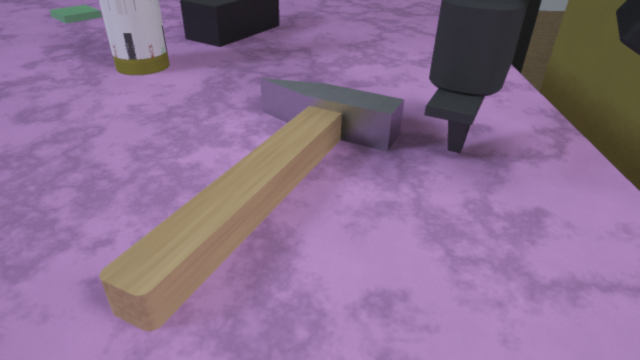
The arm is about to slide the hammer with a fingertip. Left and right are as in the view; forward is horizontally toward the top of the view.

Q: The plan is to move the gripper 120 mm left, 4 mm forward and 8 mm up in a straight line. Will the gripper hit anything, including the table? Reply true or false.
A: true
